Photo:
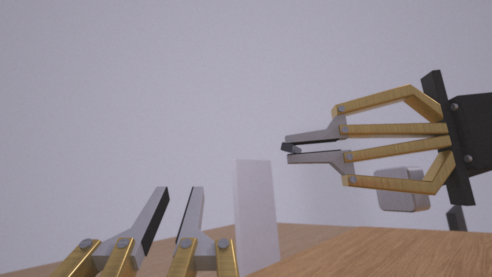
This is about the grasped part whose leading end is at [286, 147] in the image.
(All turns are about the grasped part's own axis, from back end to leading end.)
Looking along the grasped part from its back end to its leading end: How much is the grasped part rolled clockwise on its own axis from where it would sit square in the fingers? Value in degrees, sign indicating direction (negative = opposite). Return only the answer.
-20
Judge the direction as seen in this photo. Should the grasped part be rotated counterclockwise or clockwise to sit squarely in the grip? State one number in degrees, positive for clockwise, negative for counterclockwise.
-20
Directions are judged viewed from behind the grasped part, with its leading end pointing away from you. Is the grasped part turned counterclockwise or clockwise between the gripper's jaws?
Counterclockwise
